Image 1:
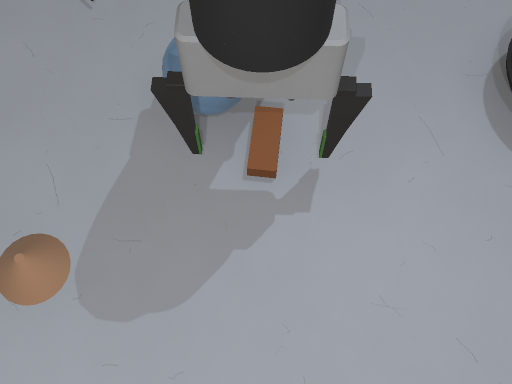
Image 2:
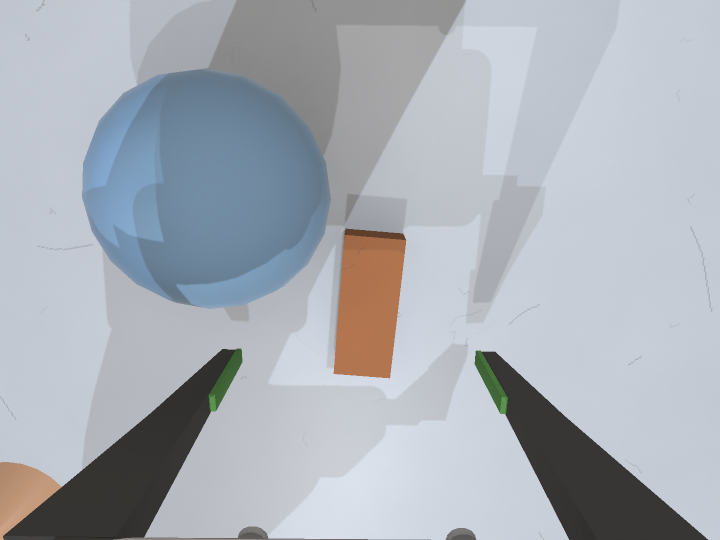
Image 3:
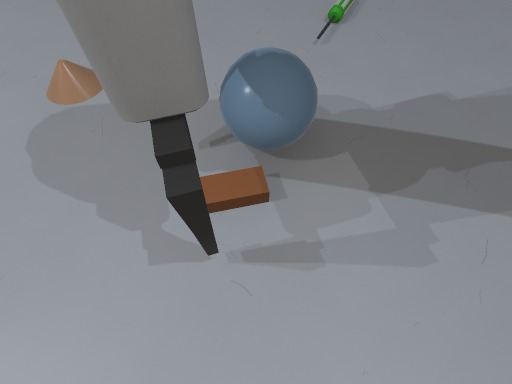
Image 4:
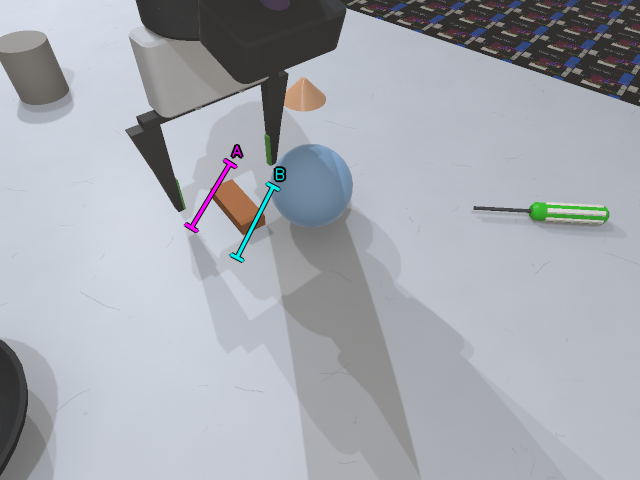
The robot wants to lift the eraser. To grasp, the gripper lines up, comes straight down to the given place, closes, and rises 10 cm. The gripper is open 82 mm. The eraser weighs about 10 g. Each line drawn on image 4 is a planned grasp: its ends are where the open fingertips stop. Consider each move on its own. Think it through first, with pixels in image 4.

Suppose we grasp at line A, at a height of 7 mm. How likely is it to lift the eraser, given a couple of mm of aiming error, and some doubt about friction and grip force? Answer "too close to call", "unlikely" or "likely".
Open fingertips: (191, 227) and (230, 163)
Way in: clear.
The fingers overlap it by 5 mm from their tips.
They only catch its edge, so the first finger pushes it aside.
Answer: unlikely

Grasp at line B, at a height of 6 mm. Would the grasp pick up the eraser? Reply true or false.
Open fingertips: (237, 257) and (273, 186)
Way in: clear.
The fingers overlap it by 5 mm from their tips.
They meet a corner or a slope.
That's too steep for friction to hold.
Answer: false
